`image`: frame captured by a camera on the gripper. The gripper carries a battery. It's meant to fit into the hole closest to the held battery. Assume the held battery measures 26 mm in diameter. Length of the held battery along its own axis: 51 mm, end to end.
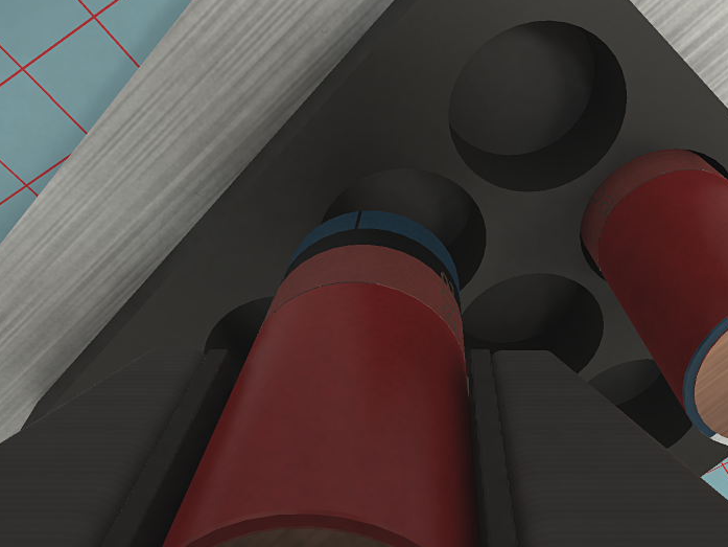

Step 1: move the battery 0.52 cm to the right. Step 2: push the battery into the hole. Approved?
Not yet. Swing the battery's rear end 6 degrees to the right and 6 degrees further from the camera, pivoting on its tip. Then make that move, and guide it straight in.
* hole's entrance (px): (403, 244)
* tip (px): (373, 288)
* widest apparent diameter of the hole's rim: 169 px
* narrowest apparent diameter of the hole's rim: 143 px
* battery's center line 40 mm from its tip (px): (332, 526)
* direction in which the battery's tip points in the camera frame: [0.00, -0.31, 0.95]
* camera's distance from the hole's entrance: 10.4 cm
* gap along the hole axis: 1.08 cm
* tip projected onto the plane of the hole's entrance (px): (372, 248)
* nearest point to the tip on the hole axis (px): (407, 283)
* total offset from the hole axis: 0.52 cm
